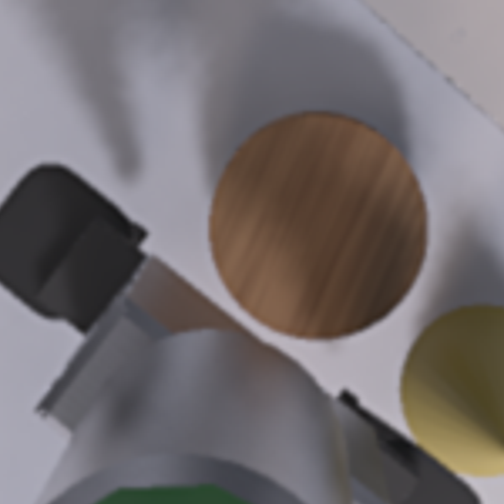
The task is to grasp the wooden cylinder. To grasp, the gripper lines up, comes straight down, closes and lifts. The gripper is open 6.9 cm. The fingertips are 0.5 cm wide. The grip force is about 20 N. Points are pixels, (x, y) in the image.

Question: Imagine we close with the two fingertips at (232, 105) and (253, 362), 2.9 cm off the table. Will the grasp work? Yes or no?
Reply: No
